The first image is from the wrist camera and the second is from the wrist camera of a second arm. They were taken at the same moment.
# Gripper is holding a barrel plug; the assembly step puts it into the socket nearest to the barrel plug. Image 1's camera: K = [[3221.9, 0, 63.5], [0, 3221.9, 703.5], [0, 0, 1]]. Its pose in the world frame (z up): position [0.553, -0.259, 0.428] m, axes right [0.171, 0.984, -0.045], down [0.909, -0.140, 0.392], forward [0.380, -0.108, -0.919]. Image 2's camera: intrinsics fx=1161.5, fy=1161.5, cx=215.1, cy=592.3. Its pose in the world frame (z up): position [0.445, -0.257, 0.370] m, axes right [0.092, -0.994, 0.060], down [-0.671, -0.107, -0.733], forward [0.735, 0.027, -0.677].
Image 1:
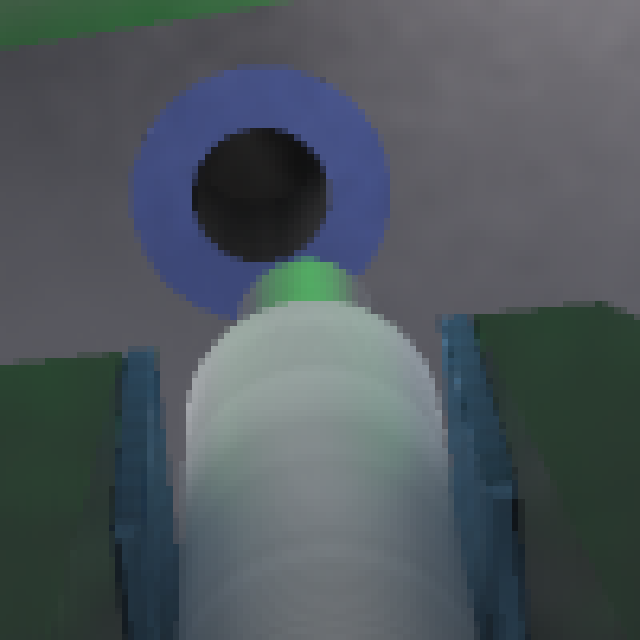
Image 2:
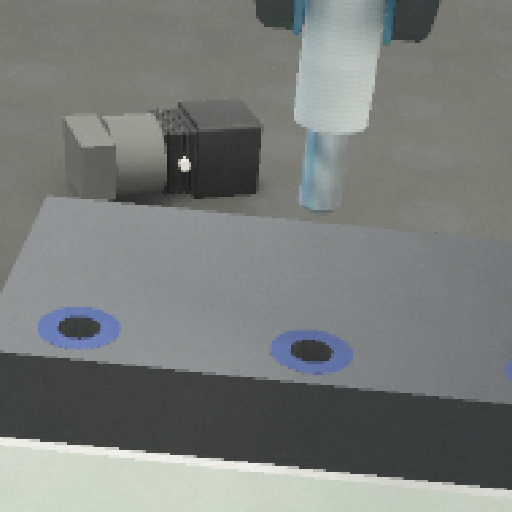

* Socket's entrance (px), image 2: (311, 351)
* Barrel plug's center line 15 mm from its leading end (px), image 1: (314, 460)
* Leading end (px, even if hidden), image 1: (306, 321)
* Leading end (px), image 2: (318, 208)
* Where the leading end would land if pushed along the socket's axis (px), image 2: (300, 350)
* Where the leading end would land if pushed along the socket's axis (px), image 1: (294, 190)
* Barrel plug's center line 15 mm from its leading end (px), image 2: (335, 86)
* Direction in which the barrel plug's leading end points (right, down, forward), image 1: [0.05, -0.43, 0.90]
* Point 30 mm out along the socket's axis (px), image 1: (270, 398)
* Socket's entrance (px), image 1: (260, 195)
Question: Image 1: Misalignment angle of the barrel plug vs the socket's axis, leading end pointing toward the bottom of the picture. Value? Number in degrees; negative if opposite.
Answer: -2
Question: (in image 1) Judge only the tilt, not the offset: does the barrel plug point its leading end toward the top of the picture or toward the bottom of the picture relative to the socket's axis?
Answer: Up
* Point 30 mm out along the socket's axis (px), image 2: (340, 138)
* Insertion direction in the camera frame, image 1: [0.04, -0.39, 0.92]
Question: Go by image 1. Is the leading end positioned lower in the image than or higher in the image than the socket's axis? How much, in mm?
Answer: 0.3 mm higher
